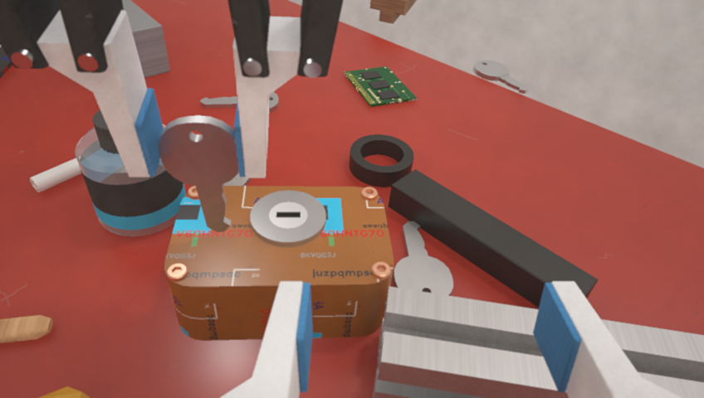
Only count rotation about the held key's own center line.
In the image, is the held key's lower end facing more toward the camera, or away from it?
away

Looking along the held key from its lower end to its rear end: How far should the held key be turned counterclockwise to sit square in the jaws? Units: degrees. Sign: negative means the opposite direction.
0
